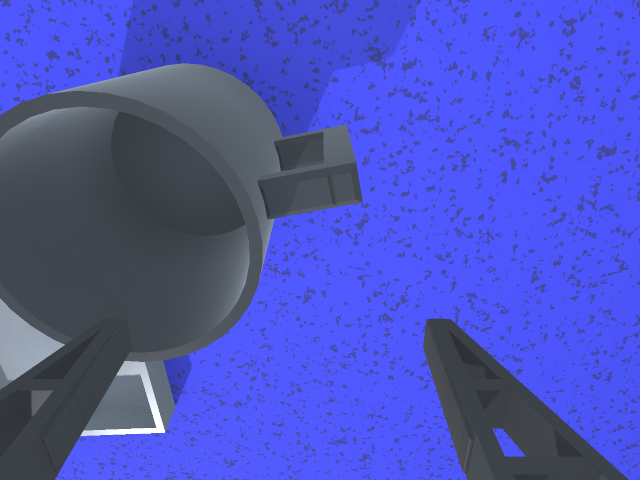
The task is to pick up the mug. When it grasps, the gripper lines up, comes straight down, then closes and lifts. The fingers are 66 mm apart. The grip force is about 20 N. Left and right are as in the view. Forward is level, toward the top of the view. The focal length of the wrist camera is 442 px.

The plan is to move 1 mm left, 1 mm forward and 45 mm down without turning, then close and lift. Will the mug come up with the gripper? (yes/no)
yes

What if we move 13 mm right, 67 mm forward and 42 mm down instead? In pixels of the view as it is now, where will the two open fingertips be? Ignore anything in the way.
[198, 5] and [469, 4]

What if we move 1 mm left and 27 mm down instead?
[164, 273] and [401, 273]

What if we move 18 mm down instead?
[156, 289] and [409, 289]

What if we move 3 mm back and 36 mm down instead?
[178, 268] and [398, 268]

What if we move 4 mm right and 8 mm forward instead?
[139, 304] and [444, 304]

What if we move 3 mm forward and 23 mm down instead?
[161, 269] and [407, 268]
